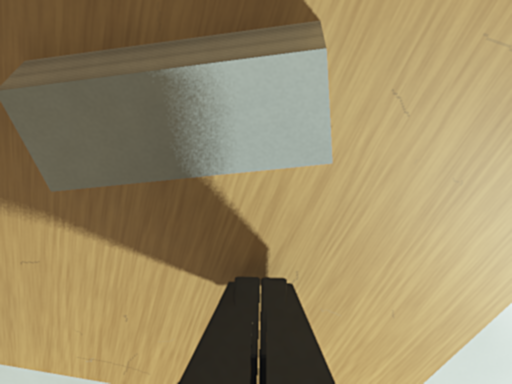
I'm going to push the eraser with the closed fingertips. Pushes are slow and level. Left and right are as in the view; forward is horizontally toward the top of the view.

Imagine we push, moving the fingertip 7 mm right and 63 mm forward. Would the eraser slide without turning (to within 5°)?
No

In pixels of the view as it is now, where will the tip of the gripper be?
(299, 82)

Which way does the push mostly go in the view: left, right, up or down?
up

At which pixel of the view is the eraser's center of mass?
(177, 111)

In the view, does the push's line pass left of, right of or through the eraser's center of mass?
Right of it

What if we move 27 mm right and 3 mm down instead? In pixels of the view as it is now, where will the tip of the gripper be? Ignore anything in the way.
(360, 289)
